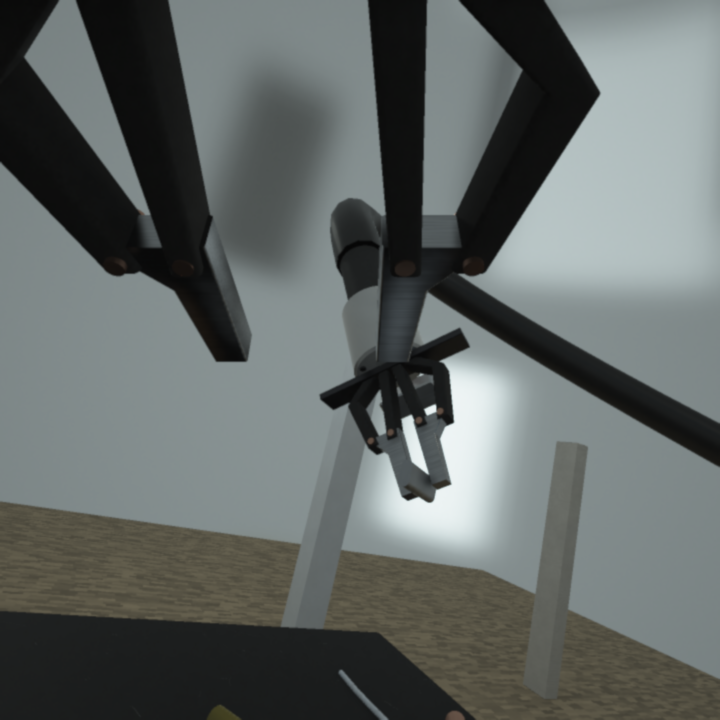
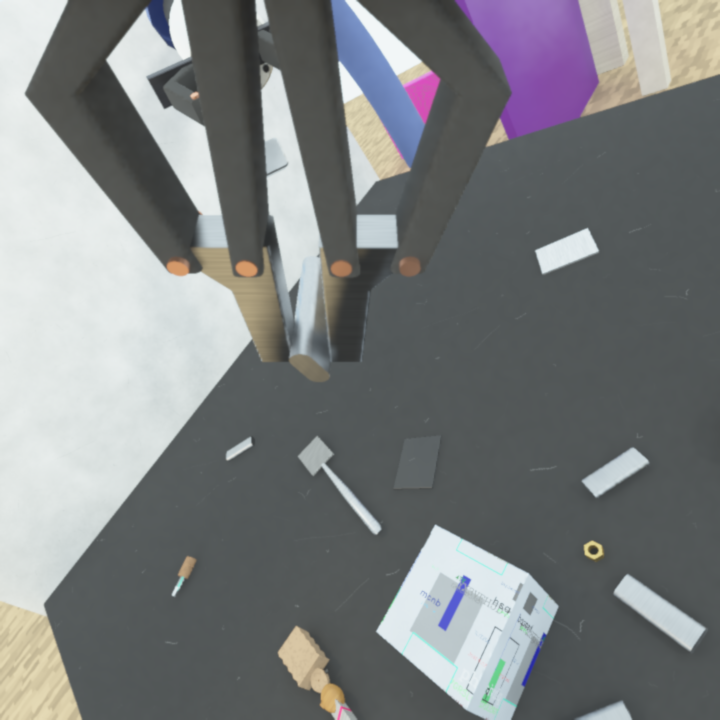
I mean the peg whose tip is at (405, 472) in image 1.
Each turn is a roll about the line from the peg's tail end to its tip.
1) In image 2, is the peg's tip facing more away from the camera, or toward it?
Away
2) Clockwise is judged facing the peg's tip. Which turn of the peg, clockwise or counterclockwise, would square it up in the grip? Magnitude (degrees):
Counterclockwise, 29°
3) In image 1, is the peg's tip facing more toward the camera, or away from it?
Toward
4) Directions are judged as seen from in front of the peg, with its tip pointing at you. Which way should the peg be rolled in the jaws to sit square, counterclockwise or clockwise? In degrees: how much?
Counterclockwise, 29°
